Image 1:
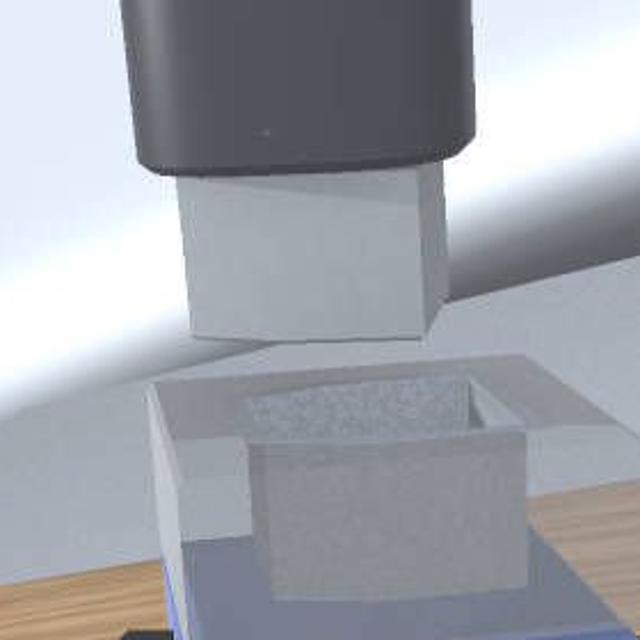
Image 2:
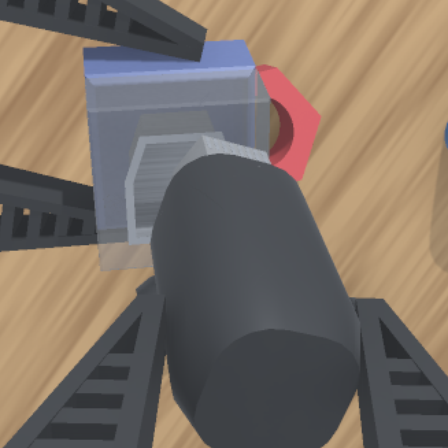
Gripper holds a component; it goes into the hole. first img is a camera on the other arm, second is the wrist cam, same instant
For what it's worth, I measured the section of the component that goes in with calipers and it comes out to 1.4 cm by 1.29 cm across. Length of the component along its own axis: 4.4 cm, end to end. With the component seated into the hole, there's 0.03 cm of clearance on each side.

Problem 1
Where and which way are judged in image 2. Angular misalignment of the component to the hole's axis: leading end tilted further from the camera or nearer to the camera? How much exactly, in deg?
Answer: further, 1 degree

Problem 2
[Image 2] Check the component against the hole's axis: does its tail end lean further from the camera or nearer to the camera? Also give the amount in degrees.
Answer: nearer, 1 degree

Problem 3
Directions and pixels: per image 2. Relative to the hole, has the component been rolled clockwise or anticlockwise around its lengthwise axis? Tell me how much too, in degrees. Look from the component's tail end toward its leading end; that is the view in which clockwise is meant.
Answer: clockwise, 20 degrees

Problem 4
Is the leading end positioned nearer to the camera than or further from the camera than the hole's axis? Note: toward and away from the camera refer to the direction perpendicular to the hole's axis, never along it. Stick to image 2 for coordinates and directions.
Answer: nearer

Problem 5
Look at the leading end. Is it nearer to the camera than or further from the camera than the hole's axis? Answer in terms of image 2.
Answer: nearer
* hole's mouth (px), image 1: (376, 408)
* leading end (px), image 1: (323, 321)
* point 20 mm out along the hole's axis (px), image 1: (362, 53)
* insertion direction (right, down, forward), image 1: [0.03, 0.94, 0.33]
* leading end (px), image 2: (216, 188)
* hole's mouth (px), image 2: (182, 189)
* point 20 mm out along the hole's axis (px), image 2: (200, 267)
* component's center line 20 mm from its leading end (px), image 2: (239, 266)
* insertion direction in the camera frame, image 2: [-0.16, -0.52, 0.84]
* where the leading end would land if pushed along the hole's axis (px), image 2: (212, 172)
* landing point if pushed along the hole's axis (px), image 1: (326, 395)
